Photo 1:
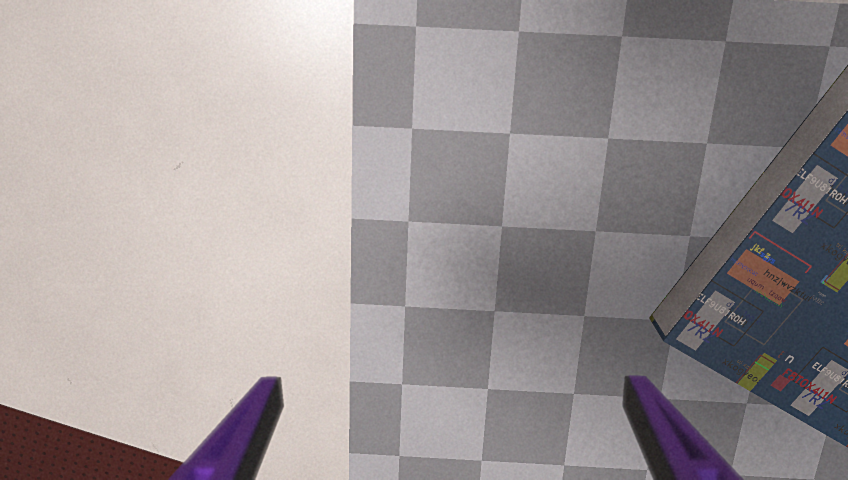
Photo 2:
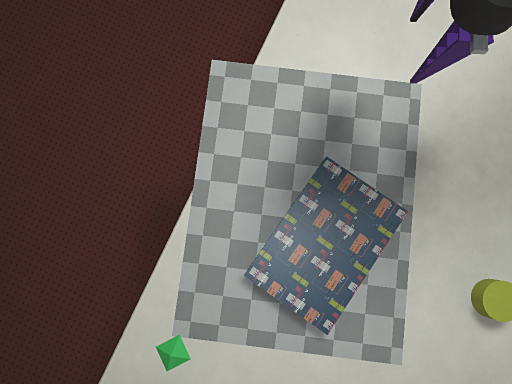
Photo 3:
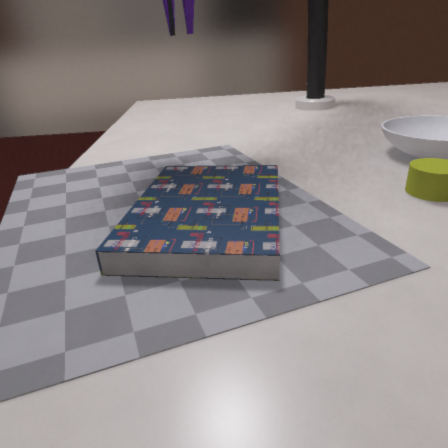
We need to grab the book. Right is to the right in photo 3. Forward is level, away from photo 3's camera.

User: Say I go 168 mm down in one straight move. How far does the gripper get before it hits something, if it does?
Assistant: About 161 mm
